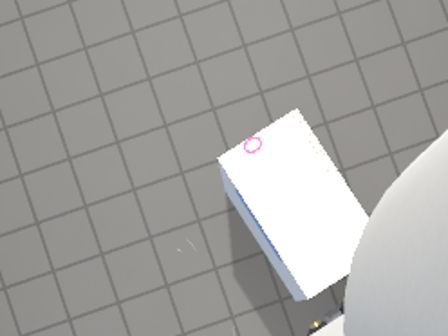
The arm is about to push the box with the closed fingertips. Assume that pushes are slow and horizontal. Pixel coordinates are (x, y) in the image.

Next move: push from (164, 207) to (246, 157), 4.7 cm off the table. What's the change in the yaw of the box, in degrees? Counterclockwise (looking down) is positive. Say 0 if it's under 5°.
-27
